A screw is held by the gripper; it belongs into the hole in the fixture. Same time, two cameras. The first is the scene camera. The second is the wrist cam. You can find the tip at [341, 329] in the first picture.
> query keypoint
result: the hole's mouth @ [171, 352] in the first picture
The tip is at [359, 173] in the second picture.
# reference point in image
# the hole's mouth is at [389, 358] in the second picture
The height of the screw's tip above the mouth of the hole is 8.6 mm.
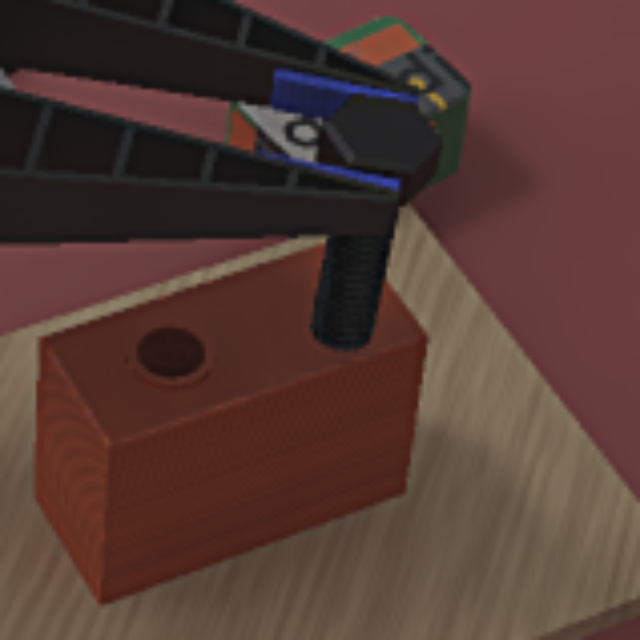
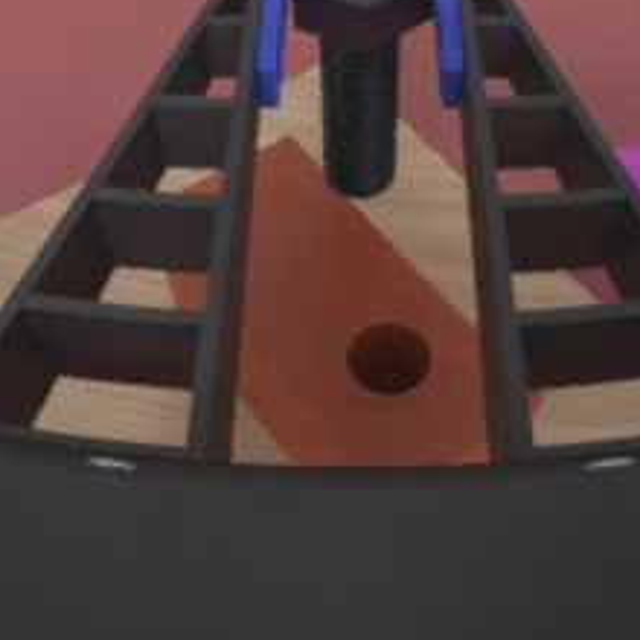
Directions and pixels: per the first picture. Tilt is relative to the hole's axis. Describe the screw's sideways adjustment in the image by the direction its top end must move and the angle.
Left, 3.3°
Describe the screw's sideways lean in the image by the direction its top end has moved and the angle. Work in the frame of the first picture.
Right, 3.3°
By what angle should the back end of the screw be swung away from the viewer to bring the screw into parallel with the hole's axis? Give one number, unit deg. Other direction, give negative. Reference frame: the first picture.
-0.9
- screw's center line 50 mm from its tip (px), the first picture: [383, 128]
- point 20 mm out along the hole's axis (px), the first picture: [176, 276]
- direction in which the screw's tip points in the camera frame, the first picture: [-0.13, 0.74, 0.66]
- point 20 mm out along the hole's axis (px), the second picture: [395, 305]
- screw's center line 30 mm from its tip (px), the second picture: [359, 51]
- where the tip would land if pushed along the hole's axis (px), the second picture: [358, 199]
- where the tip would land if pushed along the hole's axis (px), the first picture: [337, 361]
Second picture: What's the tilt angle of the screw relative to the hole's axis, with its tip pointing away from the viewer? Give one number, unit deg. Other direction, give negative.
-3.1
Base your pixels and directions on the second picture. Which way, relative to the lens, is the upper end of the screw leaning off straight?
Away from the lens
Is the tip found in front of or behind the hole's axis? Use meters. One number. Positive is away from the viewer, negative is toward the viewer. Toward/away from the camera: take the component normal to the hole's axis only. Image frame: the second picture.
+0.0302
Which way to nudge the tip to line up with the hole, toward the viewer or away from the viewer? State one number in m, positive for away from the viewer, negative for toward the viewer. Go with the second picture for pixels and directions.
-0.0302
